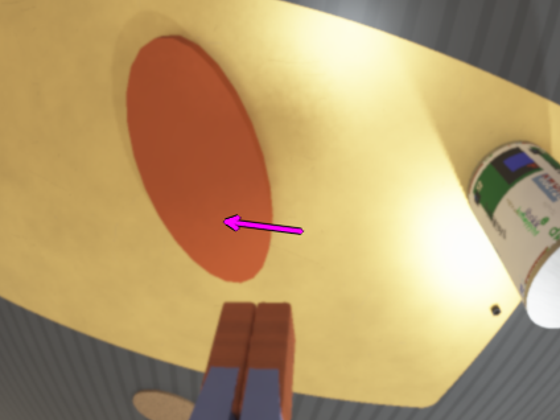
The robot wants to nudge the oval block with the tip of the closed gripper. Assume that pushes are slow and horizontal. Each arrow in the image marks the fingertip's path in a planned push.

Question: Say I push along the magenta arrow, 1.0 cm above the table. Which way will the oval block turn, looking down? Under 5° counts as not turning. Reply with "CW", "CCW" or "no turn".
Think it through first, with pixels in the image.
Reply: The push goes from (300, 231) to (226, 221).
In the image, it goes mostly left.
The center of mass is at (201, 171).
The push's line passes below the center of mass.
Pushing left, below the center of mass, turns it clockwise.
Answer: CW
